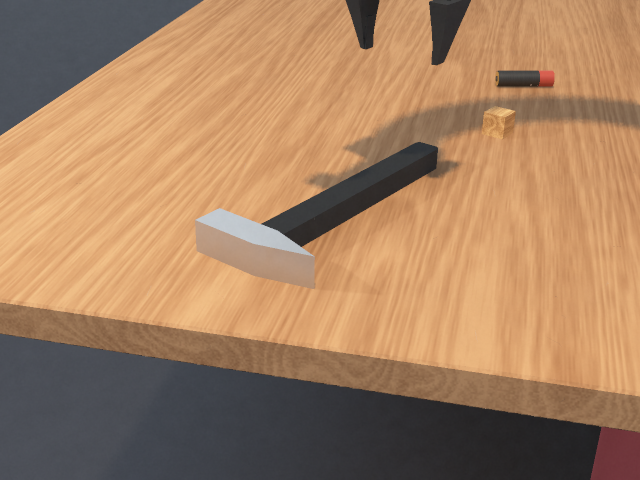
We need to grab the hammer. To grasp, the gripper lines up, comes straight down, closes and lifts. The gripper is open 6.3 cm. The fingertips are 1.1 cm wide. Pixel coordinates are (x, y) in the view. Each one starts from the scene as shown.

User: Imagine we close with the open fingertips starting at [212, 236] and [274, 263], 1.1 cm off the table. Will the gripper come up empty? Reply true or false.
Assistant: true

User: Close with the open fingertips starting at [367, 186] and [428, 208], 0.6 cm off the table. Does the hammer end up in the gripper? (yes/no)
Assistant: no
